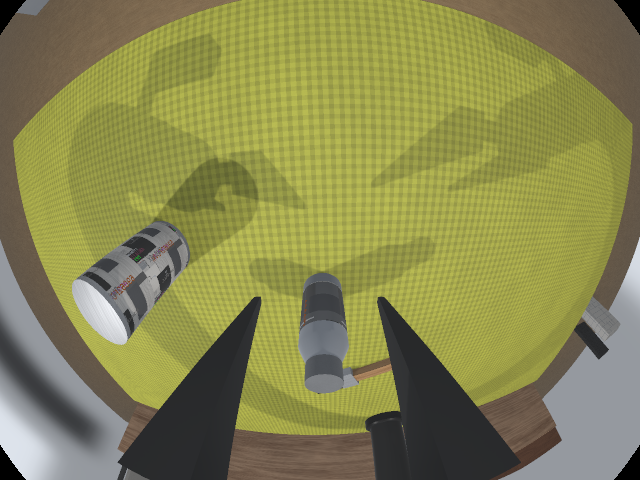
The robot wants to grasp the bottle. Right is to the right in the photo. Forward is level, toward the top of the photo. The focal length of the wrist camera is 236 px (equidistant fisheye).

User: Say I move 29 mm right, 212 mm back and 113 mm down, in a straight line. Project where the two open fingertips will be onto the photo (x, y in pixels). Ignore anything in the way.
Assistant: (316, 360) and (361, 359)

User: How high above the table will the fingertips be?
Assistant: -11 mm

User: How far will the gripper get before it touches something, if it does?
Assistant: About 186 mm
